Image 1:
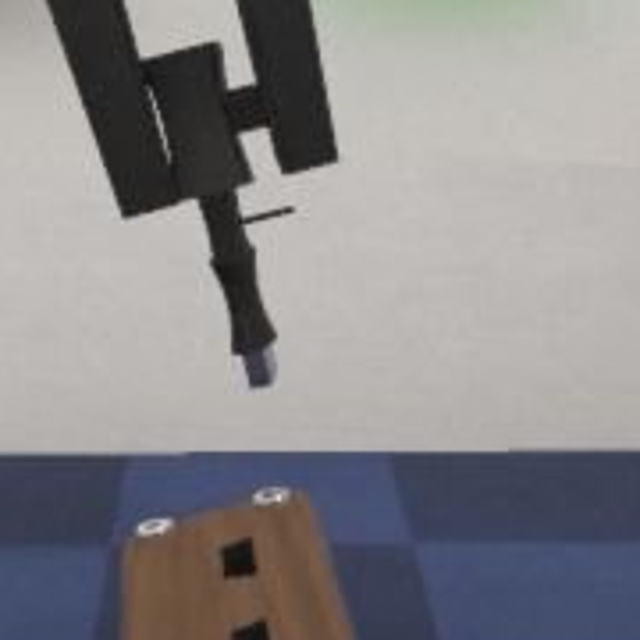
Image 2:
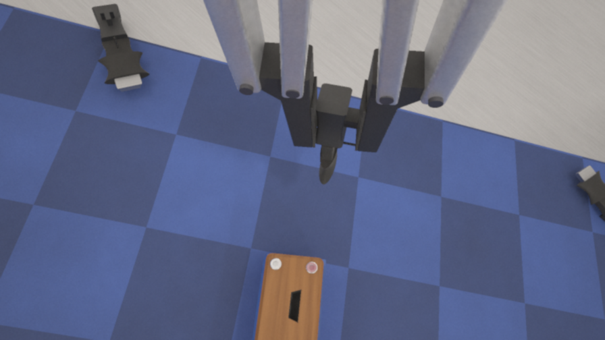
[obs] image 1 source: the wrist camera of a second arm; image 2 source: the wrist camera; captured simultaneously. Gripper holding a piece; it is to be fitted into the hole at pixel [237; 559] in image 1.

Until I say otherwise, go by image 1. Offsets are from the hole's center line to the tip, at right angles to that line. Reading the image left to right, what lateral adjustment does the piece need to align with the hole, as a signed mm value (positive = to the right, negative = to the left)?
-11.1 mm

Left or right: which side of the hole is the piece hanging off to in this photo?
right

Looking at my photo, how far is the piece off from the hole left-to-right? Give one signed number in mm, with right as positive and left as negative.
+11.1 mm

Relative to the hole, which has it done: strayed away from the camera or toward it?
away

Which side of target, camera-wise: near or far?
Far.

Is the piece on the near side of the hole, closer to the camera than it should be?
No

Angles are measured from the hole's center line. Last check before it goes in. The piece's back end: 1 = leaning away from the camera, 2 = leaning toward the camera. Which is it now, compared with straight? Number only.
1

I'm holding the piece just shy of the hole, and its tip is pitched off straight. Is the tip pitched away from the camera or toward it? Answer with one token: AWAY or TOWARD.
TOWARD
